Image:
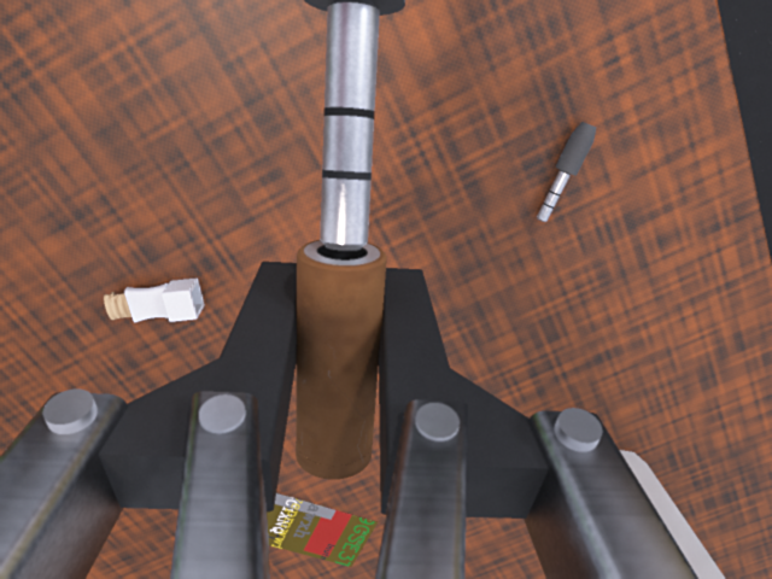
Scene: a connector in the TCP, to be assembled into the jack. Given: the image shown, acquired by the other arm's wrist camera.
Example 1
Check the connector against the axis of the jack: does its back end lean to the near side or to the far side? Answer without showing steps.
far side

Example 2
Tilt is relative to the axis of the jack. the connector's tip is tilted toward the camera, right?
yes

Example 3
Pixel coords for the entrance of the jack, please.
(342, 251)

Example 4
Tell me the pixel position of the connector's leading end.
(343, 247)

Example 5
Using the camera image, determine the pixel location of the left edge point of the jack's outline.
(316, 250)

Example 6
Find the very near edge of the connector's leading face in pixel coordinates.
(343, 250)

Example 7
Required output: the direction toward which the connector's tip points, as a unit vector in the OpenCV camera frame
[-0.06, 0.97, 0.22]

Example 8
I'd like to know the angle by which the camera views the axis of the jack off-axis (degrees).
70 deg

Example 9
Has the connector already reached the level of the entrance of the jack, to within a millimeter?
yes

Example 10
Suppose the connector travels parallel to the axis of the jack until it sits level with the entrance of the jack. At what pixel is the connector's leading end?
(343, 251)
